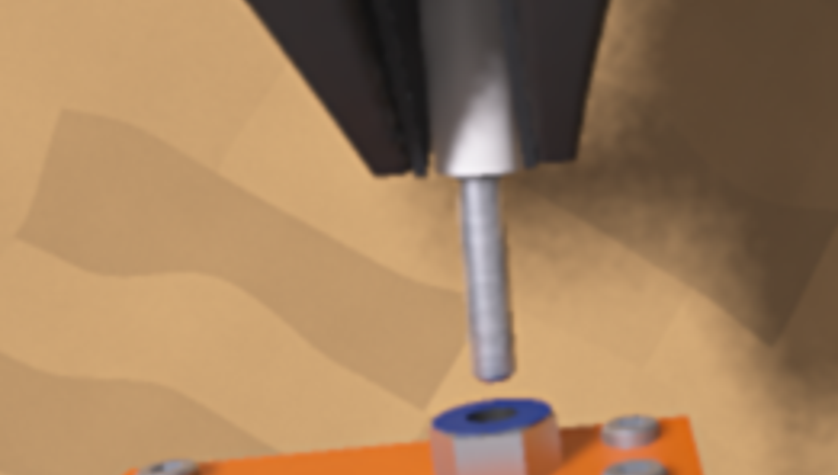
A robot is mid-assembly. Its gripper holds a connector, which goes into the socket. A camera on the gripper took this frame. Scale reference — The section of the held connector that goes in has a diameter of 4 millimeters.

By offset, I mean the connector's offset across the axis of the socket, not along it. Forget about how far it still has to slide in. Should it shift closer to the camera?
Yes

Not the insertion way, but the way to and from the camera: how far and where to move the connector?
5.6 mm closer to the camera

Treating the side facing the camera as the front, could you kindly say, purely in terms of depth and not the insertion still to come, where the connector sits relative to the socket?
Behind it

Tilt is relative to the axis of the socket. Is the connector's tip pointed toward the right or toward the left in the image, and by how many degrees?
Toward the left, 2°
